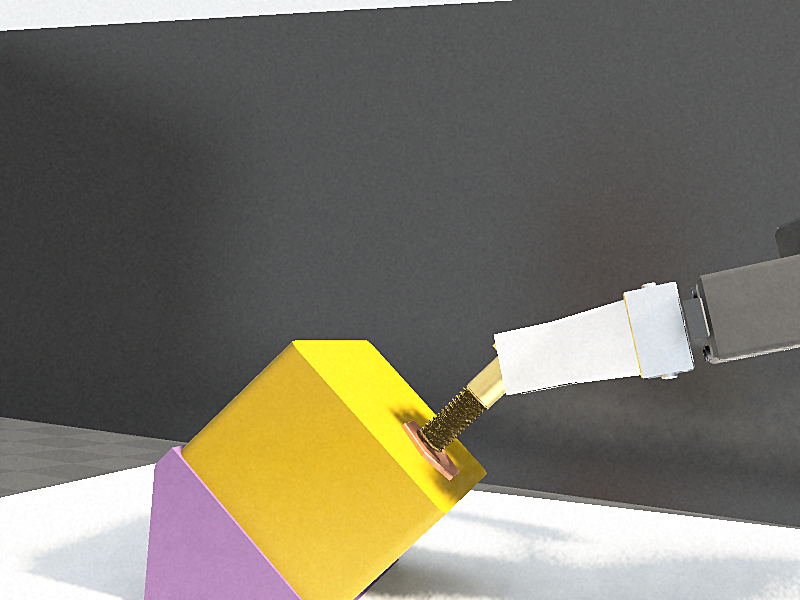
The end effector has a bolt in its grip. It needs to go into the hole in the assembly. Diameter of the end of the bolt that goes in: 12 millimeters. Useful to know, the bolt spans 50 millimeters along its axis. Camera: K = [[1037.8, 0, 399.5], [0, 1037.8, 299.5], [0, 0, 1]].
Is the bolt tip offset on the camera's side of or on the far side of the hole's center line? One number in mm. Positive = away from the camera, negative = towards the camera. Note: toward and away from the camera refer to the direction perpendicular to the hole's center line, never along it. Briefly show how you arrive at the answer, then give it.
Tip at (429,441), hole at (432,447)
Gap along the axis ≈ 0.3 mm
Pushed straight in, it lands at (429,442)
Its miss has a component of 1.2 px away from the camera
Scale that way ≈ 0.55 px/mm
Offset = 1.2 / 0.55 = 2.2 mm
So: 2.2
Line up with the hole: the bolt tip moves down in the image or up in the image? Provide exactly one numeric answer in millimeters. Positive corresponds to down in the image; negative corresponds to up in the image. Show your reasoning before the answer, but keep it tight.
Tip at (429,441), hole at (432,447)
Gap along the axis ≈ 0.3 mm
Pushed straight in, it lands at (429,442)
Its miss has a component of 6.7 px up in the image
Scale that way ≈ 2.75 px/mm
Offset = 6.7 / 2.75 = 2.4 mm
So: 2.4
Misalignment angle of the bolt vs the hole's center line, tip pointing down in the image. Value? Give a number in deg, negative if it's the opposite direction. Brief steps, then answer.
Tip at (429,441)
30 mm back along its center line: (489,385)
If it were straight, that would be at (488,386)
The difference has a component of 0.1 px up in the image
At about 2.77 px/mm, that's 0.1 / 2.77 = 0.0 mm
Its tail end leans asin(0.0 / 30) = 0° that way
So: 0
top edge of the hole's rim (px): (420,434)
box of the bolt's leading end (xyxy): [418, 429, 440, 453]
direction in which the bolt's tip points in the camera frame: [-0.72, 0.69, 0.10]
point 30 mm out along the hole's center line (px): (492,392)
